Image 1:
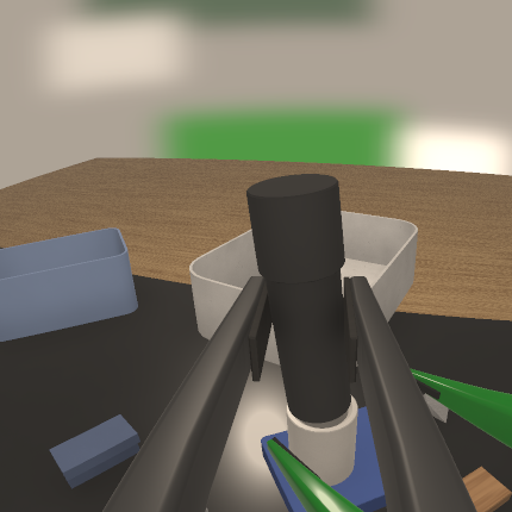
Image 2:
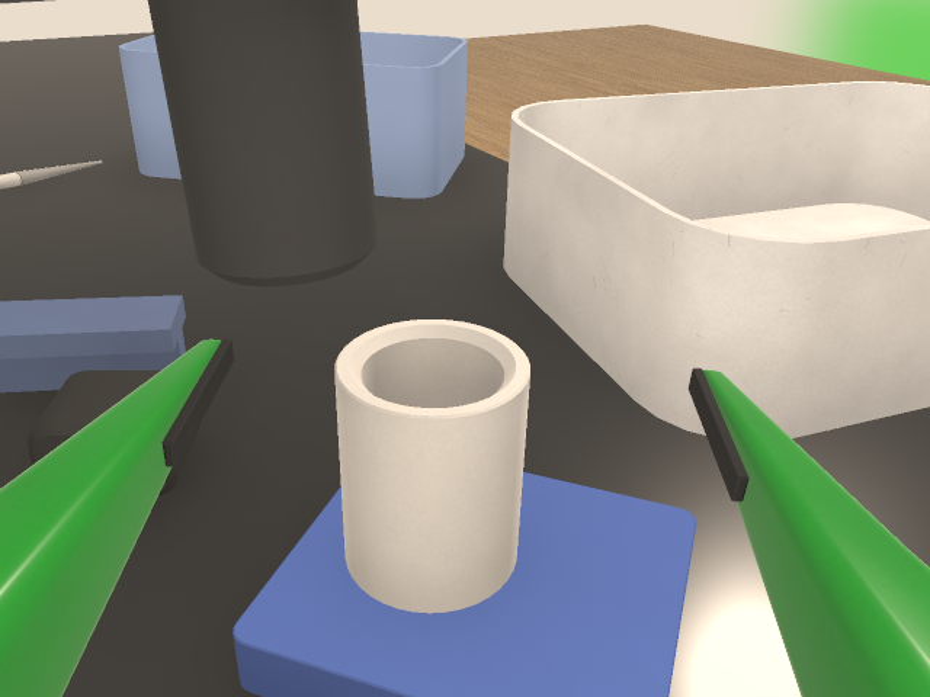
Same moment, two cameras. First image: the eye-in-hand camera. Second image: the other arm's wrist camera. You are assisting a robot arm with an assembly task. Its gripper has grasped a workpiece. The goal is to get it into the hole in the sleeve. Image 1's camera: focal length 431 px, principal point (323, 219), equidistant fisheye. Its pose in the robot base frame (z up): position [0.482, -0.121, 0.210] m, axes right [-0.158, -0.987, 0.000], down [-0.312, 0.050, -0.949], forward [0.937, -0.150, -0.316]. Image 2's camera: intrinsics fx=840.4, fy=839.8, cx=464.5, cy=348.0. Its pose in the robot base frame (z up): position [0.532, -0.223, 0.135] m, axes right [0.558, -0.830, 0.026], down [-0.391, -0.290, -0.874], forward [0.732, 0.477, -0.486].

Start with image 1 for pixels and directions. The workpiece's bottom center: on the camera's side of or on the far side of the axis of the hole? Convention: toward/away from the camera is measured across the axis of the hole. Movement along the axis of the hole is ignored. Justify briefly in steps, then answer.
Image 1: bottom at (319, 404), hole at (322, 407)
Image 2: bottom at (290, 259), hole at (433, 362)
Let g be the gap along the axis, d the offset away from image 1's camera, and s the offset to the right in image 1
s ≈ -0.9 mm
In image 1 it looks 1.0 mm out along the axis: 0.73 g + 0.69 d = 1.0
In image 2 it looks -20.6 mm across the axis (right is positive): 0.7 d + 0.72 s = -20.6
Solving: g = 28.3 mm, d = -28.5 mm
Answer: Camera's side

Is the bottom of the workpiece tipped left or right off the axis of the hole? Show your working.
Bottom at (319, 404)
50 mm back along its center line: (306, 299)
If it were straight, that would be at (319, 298)
The difference has a component of 13.3 px left
At about 2.88 px/mm, that's 13.3 / 2.88 = 4.6 mm
Its upper end leans asin(4.6 / 50) = 5° that way, so its bottom points right
Answer: Right
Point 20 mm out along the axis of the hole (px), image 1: (321, 376)
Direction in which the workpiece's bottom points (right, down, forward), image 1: [0.09, 0.94, 0.32]
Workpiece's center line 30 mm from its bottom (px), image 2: (260, 38)
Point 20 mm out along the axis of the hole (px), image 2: (434, 261)
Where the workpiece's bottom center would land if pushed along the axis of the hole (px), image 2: (304, 423)
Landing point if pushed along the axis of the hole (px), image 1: (320, 449)

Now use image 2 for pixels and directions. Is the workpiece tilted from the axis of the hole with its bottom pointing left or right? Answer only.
Right

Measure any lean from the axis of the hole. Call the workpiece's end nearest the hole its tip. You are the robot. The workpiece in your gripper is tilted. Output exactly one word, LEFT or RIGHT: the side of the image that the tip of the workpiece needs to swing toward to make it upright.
LEFT
